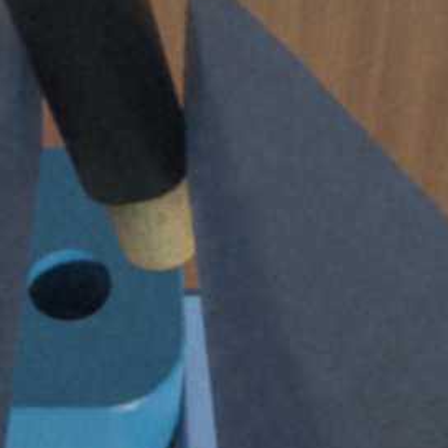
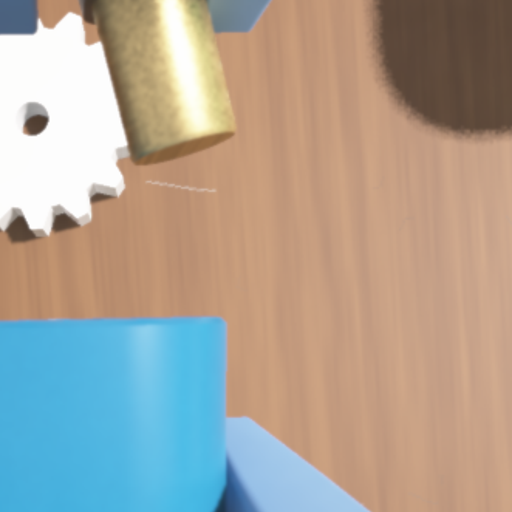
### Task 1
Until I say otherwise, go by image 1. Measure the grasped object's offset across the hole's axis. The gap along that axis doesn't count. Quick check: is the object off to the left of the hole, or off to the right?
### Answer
It's off to the right.
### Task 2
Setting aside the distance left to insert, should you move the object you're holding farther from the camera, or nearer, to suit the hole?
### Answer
Farther
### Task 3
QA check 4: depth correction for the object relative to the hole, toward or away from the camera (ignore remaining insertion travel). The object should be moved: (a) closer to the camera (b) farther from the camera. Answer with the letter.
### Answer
b
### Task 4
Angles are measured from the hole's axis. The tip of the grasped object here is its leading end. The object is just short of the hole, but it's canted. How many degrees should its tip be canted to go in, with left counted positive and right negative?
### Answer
+14.3°
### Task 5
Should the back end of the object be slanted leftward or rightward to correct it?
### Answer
It should be slanted rightward.
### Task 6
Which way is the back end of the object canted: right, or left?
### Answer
It's canted left.
